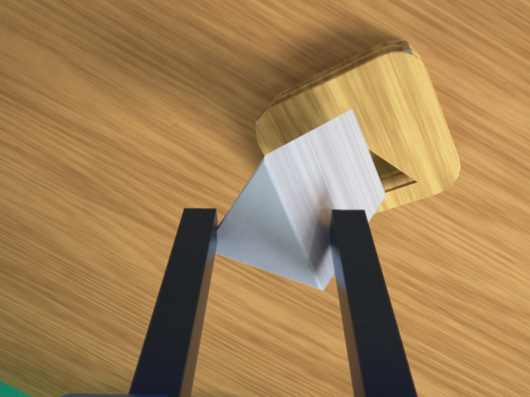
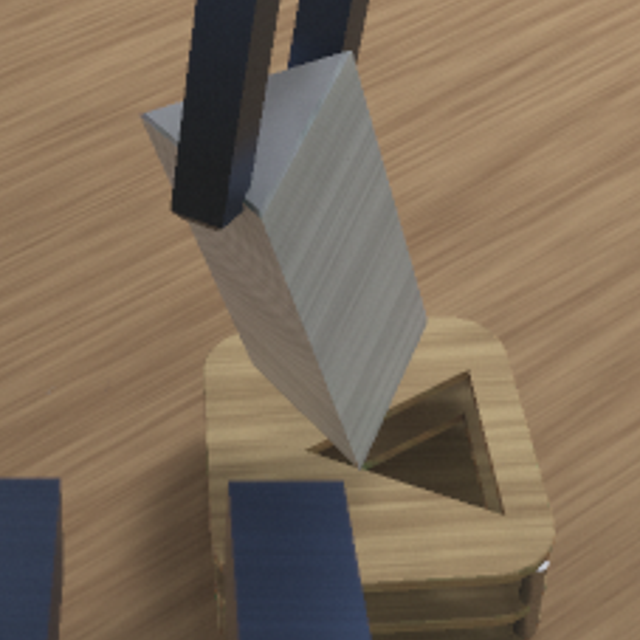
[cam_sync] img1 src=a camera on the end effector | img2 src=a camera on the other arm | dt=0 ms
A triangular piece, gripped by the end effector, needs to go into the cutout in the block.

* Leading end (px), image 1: (345, 160)
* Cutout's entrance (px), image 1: (360, 175)
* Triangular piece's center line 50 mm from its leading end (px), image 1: (302, 197)
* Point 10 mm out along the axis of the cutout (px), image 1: (359, 185)
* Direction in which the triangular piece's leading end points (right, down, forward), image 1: [0.47, -0.34, 0.82]
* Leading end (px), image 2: (346, 386)
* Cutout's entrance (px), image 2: (425, 442)
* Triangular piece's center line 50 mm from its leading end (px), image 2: (291, 238)
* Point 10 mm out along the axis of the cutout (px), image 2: (427, 411)
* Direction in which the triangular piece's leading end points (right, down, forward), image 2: [0.34, 0.55, 0.76]
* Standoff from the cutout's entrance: 18.6 mm
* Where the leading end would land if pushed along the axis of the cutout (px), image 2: (345, 445)
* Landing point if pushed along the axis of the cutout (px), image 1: (347, 144)
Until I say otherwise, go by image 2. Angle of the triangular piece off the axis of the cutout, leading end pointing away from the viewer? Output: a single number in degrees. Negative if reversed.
12
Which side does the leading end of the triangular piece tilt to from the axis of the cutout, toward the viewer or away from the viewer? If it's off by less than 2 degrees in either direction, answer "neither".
Away
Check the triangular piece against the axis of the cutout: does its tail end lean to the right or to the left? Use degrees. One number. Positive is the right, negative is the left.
-13
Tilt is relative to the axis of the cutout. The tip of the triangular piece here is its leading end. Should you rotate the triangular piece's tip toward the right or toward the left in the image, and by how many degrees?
Toward the left, 13°
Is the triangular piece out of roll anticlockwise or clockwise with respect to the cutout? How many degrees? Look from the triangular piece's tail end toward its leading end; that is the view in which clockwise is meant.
Clockwise, 30 degrees
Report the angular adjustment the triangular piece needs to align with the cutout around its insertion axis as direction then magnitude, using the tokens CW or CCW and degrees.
CCW 30
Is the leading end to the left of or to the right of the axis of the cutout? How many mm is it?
Left, 18.1 mm
